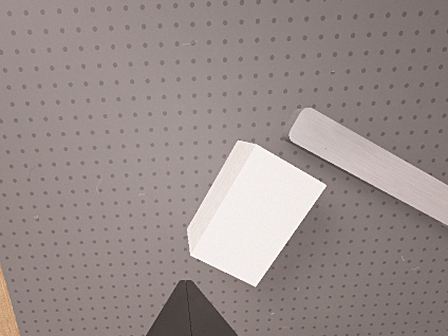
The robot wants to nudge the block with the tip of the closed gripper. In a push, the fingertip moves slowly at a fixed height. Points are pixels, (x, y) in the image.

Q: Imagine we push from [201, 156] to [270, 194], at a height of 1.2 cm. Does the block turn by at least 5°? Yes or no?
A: Yes
